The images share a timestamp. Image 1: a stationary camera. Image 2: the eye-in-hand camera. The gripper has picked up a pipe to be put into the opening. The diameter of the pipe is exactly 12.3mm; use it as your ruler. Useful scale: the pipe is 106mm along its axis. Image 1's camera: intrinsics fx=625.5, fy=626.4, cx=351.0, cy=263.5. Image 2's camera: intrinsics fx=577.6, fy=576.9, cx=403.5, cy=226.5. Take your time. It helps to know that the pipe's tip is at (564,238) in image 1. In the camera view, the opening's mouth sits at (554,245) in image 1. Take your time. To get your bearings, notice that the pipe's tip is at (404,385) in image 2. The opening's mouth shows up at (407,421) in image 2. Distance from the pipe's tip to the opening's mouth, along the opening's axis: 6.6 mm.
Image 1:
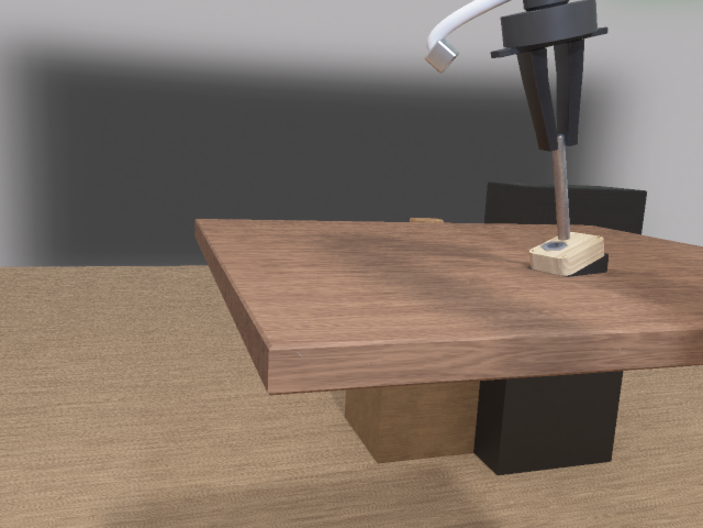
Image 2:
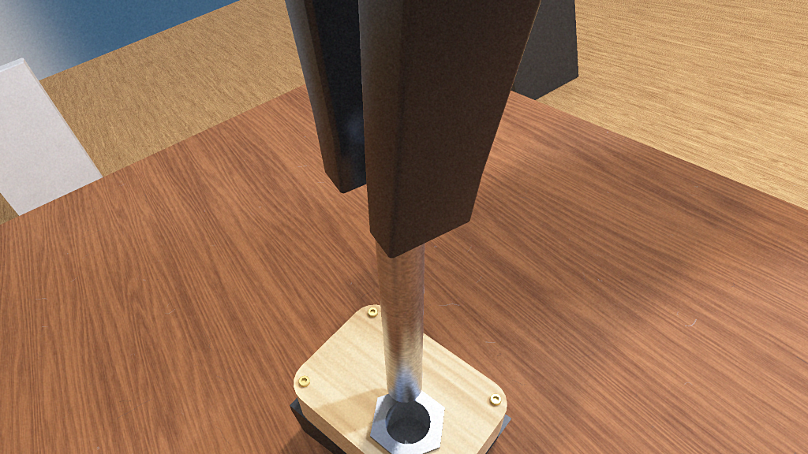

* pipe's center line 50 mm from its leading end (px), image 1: (561,191)
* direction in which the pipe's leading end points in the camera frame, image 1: [0.17, 0.93, 0.33]
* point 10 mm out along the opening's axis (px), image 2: (407,409)
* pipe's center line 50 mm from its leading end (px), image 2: (402,304)
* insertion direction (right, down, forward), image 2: [0.01, 0.65, 0.76]
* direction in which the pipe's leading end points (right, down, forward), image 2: [0.02, 0.66, 0.75]
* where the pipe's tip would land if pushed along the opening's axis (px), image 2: (404,394)
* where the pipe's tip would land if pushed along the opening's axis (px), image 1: (564,244)
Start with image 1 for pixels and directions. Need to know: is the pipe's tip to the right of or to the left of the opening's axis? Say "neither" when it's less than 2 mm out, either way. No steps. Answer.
right
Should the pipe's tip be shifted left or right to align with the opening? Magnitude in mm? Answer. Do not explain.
left, 10.0 mm
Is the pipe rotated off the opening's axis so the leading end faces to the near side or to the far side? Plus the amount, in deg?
0°
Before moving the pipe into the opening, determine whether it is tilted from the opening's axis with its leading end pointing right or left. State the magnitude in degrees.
left, 1°
